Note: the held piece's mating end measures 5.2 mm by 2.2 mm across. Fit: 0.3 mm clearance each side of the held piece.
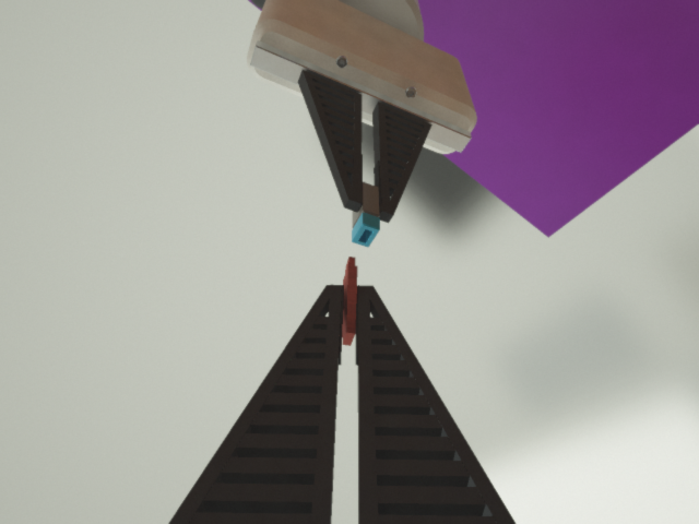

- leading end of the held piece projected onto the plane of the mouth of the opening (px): (350, 237)
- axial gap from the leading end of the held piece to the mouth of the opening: 11 mm
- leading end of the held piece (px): (350, 262)
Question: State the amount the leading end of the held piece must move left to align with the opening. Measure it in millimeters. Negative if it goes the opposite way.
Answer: -5
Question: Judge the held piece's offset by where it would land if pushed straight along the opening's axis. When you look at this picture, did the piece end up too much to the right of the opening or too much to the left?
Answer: left
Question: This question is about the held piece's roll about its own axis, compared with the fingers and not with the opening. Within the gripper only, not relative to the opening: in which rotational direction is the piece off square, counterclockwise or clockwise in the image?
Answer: Clockwise
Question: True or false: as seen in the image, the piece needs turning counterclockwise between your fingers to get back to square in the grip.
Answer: True
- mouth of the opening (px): (365, 236)
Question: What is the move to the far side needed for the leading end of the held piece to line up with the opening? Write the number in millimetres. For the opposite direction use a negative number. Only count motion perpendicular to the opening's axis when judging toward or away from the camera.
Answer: -1
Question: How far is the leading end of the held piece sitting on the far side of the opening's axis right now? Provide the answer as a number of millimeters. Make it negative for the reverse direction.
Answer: 1
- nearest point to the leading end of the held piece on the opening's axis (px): (366, 260)
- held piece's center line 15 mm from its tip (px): (349, 298)
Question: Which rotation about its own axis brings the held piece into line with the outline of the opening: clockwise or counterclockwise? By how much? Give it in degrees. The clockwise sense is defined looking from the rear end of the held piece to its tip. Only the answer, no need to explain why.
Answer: 11° clockwise
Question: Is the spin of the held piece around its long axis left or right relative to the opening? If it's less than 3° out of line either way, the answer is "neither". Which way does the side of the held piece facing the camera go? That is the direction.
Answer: left
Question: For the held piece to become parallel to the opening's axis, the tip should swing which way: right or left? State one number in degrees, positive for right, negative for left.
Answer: 0
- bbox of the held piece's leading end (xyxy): [345, 255, 355, 267]
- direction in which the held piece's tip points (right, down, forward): [0.00, -0.73, 0.68]
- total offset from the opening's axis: 5 mm
